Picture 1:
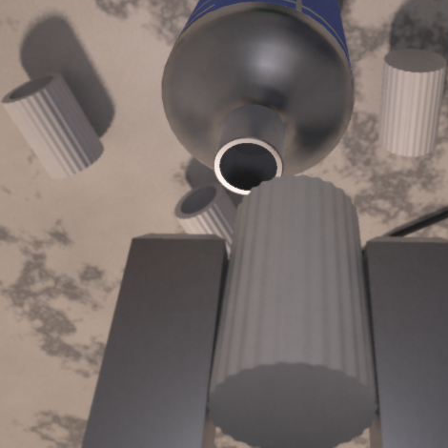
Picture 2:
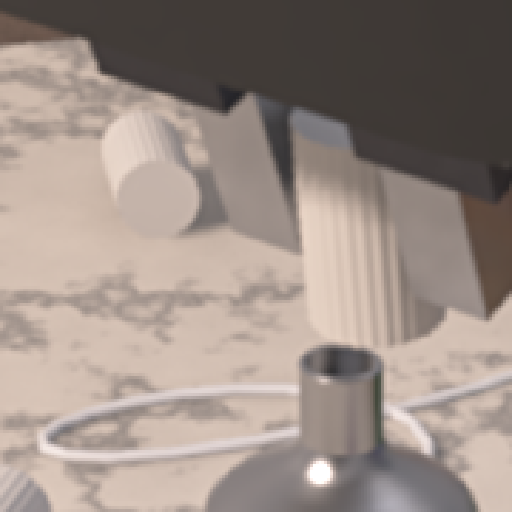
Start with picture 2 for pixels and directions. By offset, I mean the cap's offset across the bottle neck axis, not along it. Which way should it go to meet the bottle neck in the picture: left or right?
Left
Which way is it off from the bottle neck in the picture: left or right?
Right
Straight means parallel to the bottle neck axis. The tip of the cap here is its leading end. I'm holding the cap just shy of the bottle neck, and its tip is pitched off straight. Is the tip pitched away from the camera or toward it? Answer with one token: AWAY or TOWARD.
AWAY
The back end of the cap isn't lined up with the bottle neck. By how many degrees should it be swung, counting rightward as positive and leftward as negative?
+4°
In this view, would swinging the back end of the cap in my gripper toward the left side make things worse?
Yes
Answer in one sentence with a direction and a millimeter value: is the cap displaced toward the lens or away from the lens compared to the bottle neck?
It is displaced 7.6 mm toward the lens.
